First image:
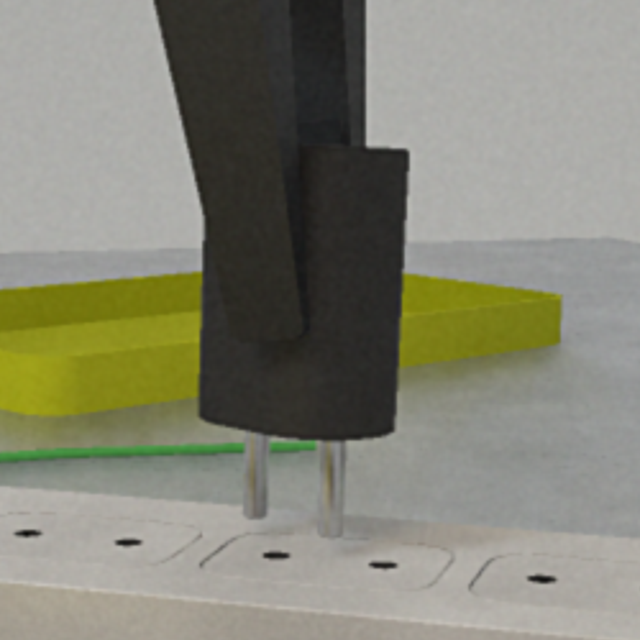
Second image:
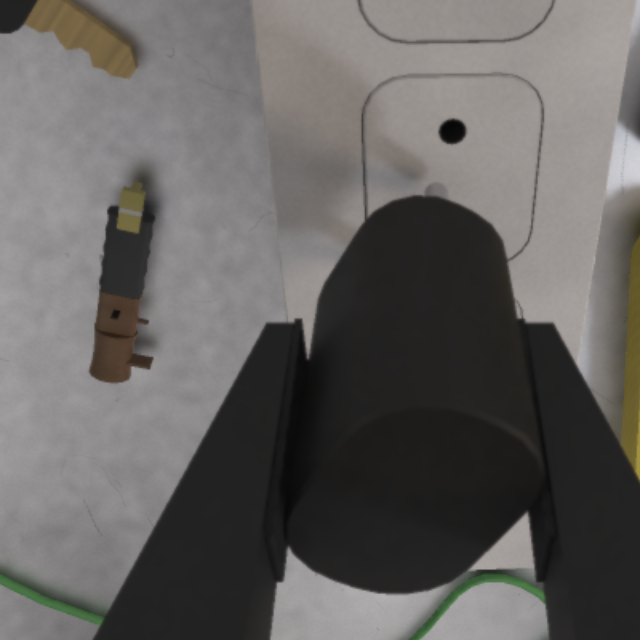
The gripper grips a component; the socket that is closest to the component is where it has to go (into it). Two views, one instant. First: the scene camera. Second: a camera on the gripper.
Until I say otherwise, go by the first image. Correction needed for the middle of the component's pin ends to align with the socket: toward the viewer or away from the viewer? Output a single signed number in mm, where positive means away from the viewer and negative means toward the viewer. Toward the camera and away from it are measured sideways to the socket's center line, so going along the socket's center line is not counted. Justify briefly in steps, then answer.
The first image: tip at [291, 526], socket at [329, 560]
The second image: tip at [410, 230], socket at [451, 178]
Let g be the gap along the axis, d the offset away from the first image's camera, and s the offset to the right in the first image
s ≈ -6.7 mm
In the first image it looks 5.7 mm out along the axis: 0.97 g + 0.26 d = 5.7
In the second image it looks -9.3 mm across the axis (right is positive): -1.0 d - 0.08 s = -9.3
Solving: g = 3.2 mm, d = 9.8 mm
Answer: -9.8
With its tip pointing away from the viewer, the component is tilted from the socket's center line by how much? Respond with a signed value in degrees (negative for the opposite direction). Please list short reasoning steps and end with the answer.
If it were straight, the component would be seen about 76° from end-on
It's seen about 78° from end-on
Its rear end leans 78 - 76 = 2° away from the viewer, so its tip points toward the viewer
Answer: -2
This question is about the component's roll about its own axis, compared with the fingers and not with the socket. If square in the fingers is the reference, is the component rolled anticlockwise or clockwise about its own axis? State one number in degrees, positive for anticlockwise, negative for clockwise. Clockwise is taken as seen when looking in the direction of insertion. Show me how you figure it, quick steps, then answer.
Across its tip, its midline runs from [282, 528] to [300, 525]
Square in the fingers, that would run from [288, 529] to [294, 524]
So it's rolled about 30° clockwise
Answer: -30
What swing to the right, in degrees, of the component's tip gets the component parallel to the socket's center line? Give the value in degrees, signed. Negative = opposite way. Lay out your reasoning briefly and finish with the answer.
Tip at [291, 526]
50 mm back along its center line: [303, 237]
If it were straight, that would be at [296, 238]
The difference has a component of 6.9 px to the right
At about 5.93 px/mm, that's 6.9 / 5.93 = 1.2 mm
Its rear end leans asin(1.2 / 50) = 1° that way, so its tip points to the left
Answer: 1
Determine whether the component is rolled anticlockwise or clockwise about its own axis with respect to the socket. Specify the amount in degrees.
clockwise, 30°
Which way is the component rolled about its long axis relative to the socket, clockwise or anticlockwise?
clockwise
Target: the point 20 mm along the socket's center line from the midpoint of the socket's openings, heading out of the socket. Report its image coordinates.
[332, 445]
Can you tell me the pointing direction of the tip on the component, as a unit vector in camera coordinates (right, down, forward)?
[-0.04, 0.97, 0.23]
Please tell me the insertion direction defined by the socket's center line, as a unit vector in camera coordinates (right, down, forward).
[-0.02, 0.96, 0.27]
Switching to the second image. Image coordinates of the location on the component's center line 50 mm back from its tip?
[410, 419]
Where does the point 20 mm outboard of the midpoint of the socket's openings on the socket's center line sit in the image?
[461, 236]
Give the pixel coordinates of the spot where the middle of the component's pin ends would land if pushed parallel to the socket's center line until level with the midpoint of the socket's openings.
[409, 220]
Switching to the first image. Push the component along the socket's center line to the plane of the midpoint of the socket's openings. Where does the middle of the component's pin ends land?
[291, 545]
